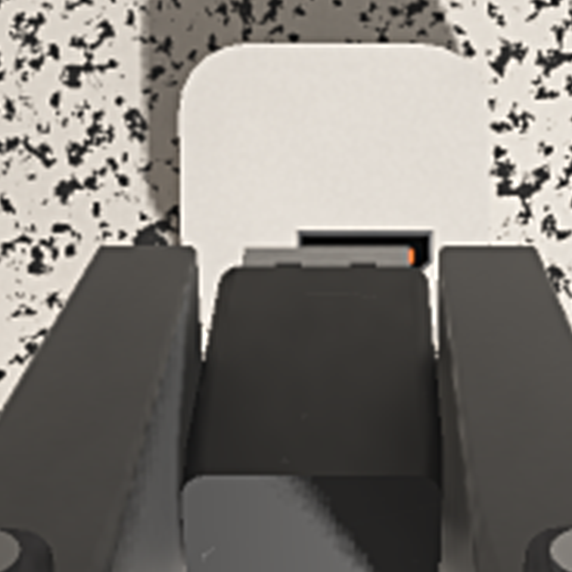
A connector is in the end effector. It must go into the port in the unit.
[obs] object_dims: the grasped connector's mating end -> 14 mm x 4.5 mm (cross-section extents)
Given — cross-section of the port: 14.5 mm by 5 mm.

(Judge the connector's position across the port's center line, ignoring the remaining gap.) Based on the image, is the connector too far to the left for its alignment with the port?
Yes
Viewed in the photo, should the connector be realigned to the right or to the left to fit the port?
Right
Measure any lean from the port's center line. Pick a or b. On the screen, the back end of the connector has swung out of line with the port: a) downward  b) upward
a
